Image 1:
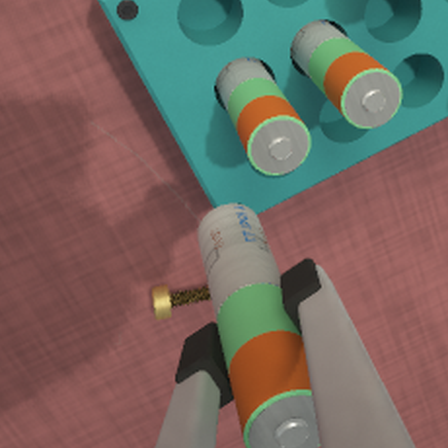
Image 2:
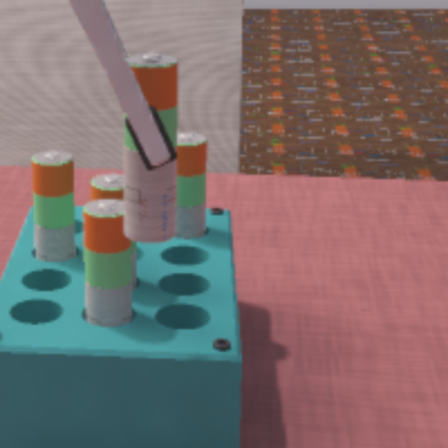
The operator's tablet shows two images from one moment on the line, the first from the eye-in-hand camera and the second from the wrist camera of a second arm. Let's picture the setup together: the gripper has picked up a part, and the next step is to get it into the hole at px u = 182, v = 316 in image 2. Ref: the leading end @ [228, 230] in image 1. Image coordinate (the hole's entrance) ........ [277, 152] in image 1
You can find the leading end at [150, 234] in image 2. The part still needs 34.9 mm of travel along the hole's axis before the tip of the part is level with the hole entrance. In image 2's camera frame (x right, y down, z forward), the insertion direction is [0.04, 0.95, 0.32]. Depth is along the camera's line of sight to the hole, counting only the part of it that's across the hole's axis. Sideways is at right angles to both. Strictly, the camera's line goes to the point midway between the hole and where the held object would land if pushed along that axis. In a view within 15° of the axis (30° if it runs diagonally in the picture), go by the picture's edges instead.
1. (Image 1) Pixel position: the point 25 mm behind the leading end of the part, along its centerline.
[253, 309]

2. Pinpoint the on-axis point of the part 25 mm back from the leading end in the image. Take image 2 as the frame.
[150, 149]

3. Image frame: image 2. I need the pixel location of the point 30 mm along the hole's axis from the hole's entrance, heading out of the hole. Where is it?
[183, 225]

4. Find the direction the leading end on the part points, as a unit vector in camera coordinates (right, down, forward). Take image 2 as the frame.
[0.03, 0.95, 0.32]

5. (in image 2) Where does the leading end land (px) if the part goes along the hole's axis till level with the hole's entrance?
[150, 344]

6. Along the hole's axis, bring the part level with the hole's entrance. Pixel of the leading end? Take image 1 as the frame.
[205, 156]

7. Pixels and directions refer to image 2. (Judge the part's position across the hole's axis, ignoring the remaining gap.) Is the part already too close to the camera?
Yes

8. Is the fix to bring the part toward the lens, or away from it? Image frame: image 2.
Away from the lens, 18.1 mm.
